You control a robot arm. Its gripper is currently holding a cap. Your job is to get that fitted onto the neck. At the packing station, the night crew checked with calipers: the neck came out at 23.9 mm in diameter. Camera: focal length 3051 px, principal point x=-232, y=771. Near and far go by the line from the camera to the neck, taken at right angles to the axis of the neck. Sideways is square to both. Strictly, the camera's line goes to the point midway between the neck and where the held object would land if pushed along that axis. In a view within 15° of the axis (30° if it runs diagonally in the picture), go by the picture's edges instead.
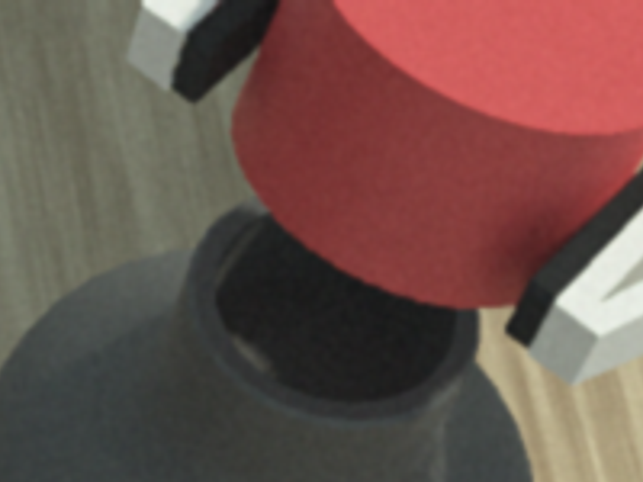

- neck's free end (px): x=335, y=301
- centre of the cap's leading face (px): x=407, y=180
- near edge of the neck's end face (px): x=289, y=406
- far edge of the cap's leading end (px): x=445, y=84
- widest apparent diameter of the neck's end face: 289 px
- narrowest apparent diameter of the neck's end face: 224 px
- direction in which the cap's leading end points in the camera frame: [-0.25, 0.62, 0.74]
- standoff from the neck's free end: 14 mm
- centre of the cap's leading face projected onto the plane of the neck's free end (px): x=357, y=295
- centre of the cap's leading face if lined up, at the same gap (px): x=385, y=185
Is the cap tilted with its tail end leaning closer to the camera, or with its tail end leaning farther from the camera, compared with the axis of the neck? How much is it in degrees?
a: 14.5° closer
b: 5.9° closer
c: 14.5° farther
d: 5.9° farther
c
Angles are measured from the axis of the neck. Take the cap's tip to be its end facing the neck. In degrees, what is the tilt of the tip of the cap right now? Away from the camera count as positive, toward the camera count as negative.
-14.5°
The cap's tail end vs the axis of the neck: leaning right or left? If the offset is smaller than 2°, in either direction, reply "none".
right
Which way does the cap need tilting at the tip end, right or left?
Right
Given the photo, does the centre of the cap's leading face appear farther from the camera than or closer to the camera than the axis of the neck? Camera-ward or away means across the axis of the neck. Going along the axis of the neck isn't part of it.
farther
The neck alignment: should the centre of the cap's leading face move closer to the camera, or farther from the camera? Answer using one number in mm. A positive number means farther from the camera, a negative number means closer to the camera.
-1
